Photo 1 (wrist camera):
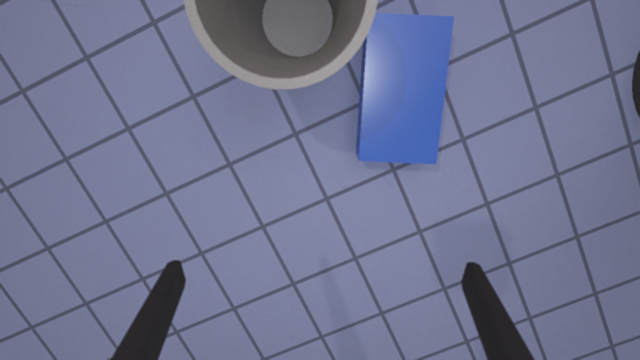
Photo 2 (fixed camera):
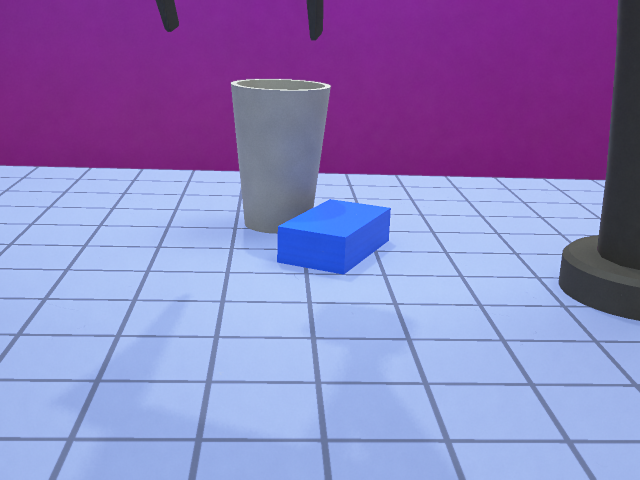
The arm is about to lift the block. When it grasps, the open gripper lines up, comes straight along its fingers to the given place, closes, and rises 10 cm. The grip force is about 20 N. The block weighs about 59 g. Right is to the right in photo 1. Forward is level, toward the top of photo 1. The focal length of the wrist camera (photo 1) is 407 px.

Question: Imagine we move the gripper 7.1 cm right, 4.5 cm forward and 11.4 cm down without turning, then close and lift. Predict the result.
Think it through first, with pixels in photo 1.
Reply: Open fingertips: (380, 91) and (534, 92)
Their height above the table: 1.2 cm
Way in: a finger hits the block at (379, 108).
Answer: A finger hits the block on the way in.
